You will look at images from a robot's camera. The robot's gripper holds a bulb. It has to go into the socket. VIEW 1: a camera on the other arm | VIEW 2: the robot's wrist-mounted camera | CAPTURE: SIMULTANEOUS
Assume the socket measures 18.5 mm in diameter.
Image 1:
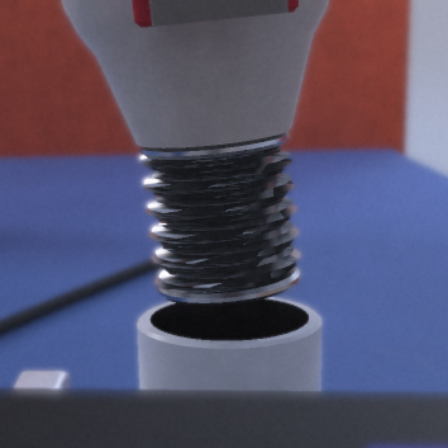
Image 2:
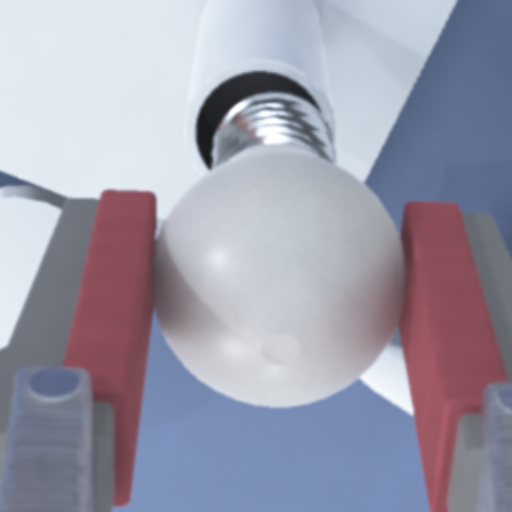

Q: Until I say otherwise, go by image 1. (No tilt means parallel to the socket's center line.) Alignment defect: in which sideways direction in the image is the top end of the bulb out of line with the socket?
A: Left
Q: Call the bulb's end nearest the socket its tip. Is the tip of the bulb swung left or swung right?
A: It's swung right.
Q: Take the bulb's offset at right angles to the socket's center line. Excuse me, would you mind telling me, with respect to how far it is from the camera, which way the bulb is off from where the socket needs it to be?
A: Too near the camera
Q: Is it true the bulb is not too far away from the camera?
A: Yes
